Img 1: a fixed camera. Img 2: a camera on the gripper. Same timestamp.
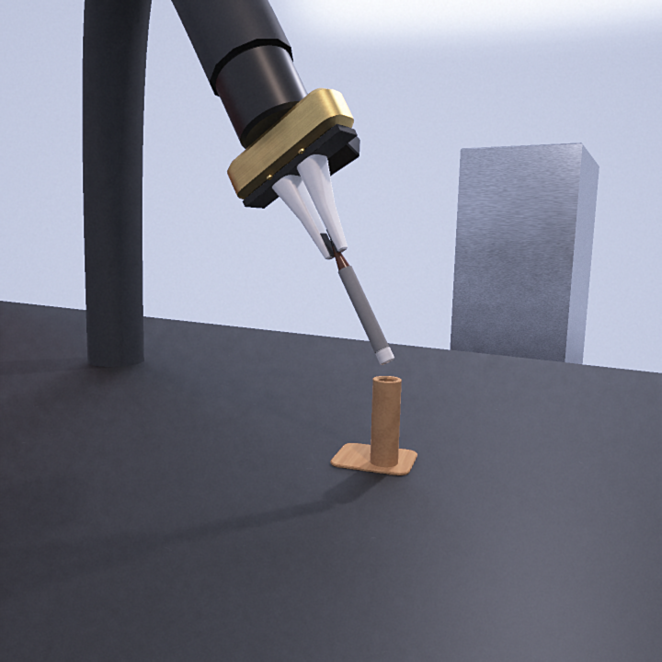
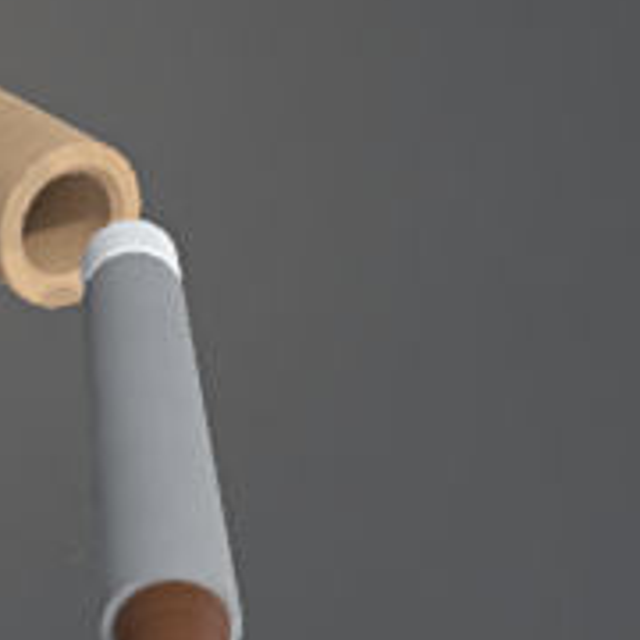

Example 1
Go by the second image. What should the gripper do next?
Tilt the grasped marker's rear end 17° toward the top of the picture and 26° to the far side, pivoting on its leading end. Then push it straight in.
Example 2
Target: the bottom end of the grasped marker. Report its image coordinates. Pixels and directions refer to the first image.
(387, 362)
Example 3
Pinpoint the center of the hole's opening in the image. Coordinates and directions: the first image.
(387, 379)
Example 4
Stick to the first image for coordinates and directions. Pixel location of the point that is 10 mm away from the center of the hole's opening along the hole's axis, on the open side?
(387, 365)
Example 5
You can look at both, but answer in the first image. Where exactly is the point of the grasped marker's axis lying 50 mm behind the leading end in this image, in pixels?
(358, 299)
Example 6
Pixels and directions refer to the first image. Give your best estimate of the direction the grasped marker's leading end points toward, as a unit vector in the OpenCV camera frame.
[0.41, 0.90, -0.16]
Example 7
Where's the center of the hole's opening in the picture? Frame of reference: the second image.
(71, 227)
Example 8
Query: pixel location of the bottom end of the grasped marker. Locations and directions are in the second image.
(128, 263)
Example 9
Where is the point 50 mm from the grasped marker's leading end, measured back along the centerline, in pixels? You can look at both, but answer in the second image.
(153, 477)
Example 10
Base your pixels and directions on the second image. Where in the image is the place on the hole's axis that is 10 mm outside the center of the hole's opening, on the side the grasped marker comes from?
(116, 255)
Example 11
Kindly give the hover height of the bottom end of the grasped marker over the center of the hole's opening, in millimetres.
12.1 mm
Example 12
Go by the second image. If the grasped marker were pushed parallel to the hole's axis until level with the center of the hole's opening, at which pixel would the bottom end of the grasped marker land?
(73, 229)
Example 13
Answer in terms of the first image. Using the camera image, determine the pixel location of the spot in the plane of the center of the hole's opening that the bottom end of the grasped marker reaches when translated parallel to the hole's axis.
(387, 379)
